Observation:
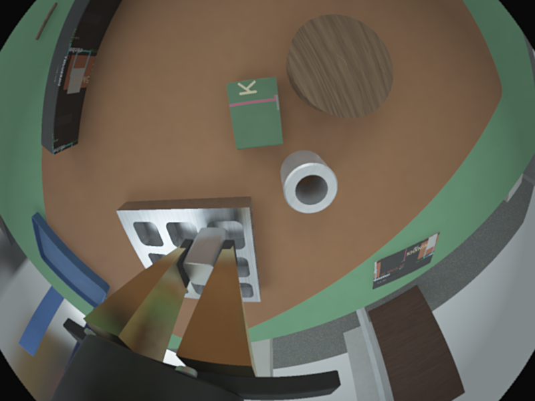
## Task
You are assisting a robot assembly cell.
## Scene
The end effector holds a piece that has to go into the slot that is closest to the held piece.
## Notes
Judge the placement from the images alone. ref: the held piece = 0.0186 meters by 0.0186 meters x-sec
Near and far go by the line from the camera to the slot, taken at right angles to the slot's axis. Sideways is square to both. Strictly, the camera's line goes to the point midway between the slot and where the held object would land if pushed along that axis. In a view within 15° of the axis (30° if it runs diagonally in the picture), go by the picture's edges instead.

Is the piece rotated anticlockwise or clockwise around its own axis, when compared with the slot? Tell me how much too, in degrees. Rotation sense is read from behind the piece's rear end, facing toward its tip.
0°
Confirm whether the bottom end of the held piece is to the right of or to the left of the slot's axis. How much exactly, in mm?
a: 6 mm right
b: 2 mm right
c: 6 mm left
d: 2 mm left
c
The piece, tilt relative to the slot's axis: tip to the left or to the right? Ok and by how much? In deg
2° right
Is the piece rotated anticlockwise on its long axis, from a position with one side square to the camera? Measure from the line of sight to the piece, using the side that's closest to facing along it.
Yes
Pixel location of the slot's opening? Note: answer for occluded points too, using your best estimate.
(226, 236)
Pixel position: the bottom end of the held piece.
(215, 238)
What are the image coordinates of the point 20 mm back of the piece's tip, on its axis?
(207, 261)
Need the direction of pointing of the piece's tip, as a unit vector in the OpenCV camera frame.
[0.04, -0.49, 0.87]
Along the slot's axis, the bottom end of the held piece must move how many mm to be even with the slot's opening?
4 mm
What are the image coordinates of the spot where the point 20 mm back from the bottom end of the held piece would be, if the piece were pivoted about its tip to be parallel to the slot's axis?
(208, 261)
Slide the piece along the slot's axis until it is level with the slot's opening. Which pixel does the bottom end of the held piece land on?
(217, 234)
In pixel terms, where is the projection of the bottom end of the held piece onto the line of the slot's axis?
(225, 240)
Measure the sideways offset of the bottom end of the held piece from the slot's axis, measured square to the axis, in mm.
6
